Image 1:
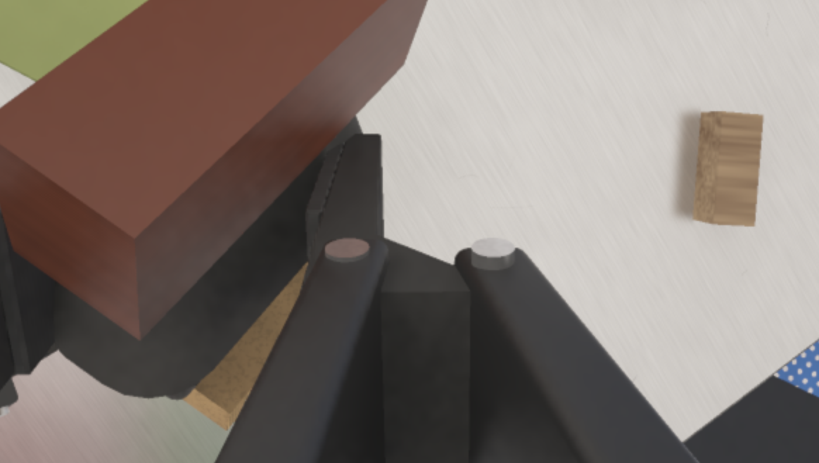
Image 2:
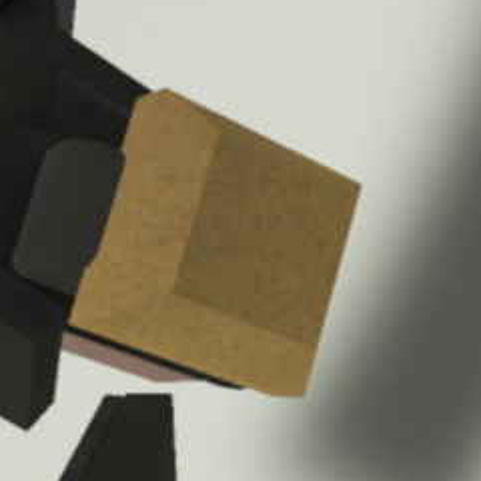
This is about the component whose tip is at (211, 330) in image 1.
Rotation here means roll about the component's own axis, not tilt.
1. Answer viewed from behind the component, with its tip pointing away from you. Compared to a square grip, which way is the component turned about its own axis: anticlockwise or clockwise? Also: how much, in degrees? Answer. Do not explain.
Clockwise, 32 degrees
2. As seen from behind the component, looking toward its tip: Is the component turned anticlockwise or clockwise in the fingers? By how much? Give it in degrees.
Clockwise, 32 degrees
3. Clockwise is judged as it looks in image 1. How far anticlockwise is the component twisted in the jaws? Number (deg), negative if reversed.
-32
